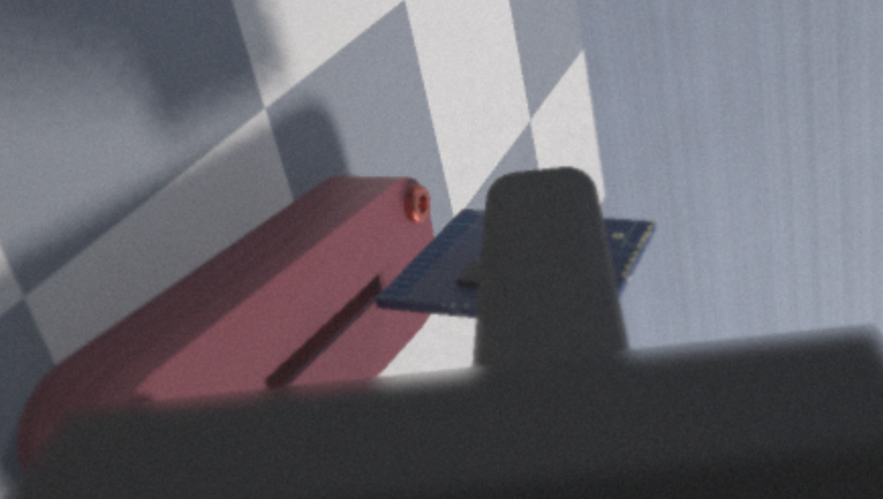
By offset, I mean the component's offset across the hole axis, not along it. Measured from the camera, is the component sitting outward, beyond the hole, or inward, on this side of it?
Outward
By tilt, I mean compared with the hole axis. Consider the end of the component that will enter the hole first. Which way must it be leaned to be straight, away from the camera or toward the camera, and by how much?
Away from the camera, 2°
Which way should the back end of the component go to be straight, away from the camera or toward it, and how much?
Toward the camera, 2 degrees.
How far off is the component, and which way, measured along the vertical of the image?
12.1 mm toward the top
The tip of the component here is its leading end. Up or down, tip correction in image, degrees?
Down 2°
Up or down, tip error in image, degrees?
Up 2°
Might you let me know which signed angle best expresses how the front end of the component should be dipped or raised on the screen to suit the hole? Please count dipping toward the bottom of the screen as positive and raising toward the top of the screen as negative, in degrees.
+2°
